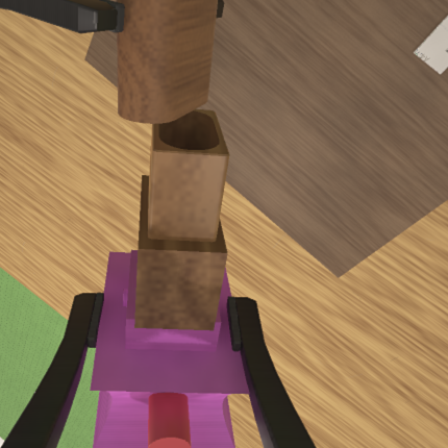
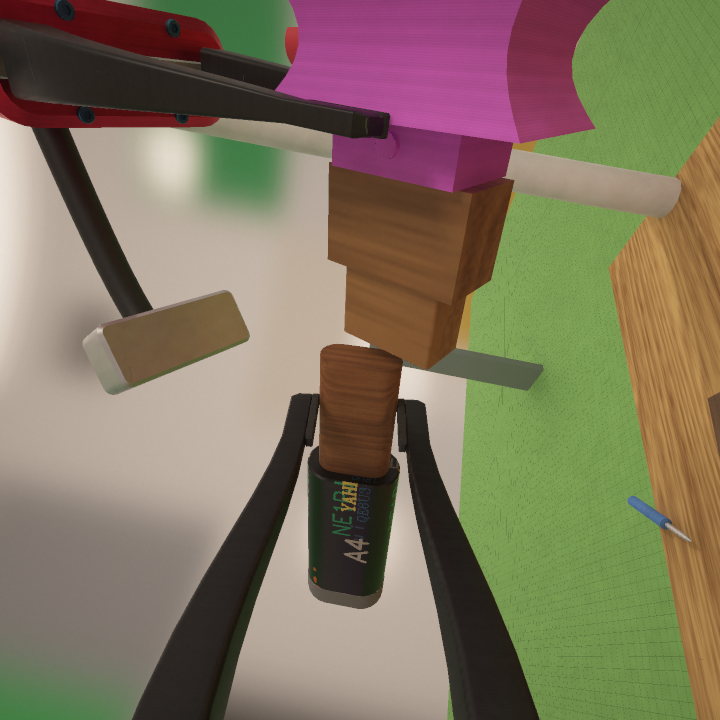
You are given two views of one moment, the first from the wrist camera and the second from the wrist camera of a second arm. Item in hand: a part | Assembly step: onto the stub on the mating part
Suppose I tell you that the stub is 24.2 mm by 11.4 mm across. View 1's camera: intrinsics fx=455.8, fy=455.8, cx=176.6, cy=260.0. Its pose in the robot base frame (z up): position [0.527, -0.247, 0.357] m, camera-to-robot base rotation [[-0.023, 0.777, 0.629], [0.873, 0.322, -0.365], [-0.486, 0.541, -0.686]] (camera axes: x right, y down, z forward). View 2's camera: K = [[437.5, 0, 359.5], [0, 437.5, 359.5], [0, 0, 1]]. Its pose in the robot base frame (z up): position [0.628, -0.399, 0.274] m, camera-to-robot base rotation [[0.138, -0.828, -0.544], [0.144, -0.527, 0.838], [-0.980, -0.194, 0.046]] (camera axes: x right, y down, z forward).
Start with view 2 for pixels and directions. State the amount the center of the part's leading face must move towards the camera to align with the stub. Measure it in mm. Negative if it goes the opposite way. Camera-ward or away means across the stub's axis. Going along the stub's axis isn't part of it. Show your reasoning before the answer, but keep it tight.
View 2: leading end at (398, 339), stub at (361, 356)
View 1: leading end at (187, 127), stub at (165, 105)
Let g be the gap along the axis, d the offset away from view 2's camera, and s the offset to the right in view 2
s ≈ 10.1 mm
In view 2 it looks 5.6 mm out along the axis: 0.85 g + 0.53 d - 0.03 s = 5.6
In view 1 it looks 5.2 mm across the axis (right is positive): 0.84 d + 0.54 s = 5.2
Solving: g = 7.1 mm, d = -0.3 mm
=> -0.3
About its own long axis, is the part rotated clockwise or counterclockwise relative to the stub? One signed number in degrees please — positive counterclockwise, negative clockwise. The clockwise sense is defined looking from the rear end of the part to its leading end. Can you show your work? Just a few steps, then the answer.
Across its leading end, its midline runs from (359, 321) to (442, 359)
Matched to the stub, that would run from (348, 333) to (449, 345)
So it's rolled about 31° clockwise
=> -31
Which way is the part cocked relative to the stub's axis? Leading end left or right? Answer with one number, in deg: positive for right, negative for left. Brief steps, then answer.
Leading end at (398, 339)
50 mm back along its center line: (422, 141)
If it were straight, that would be at (423, 141)
The difference has a component of 0.7 px left
At about 4.62 px/mm, that's 0.7 / 4.62 = 0.2 mm
Its rear end leans asin(0.2 / 50) = 0° that way
=> 0
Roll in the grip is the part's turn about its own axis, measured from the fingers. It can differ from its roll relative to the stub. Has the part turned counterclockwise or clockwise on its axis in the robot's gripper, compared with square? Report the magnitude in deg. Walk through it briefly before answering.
Across its leading end, its midline runs from (359, 321) to (442, 359)
Square in the fingers, that would run from (358, 322) to (443, 358)
So it's rolled about 2° clockwise
=> clockwise, 2 degrees
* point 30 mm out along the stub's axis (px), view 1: (159, 234)
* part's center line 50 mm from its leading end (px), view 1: (170, 298)
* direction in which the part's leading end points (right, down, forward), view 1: [0.08, -0.81, -0.58]
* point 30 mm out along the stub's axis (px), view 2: (368, 256)
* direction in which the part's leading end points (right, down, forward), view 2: [-0.05, 0.83, 0.56]
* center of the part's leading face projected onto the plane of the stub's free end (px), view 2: (396, 360)
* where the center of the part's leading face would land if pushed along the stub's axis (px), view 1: (190, 95)
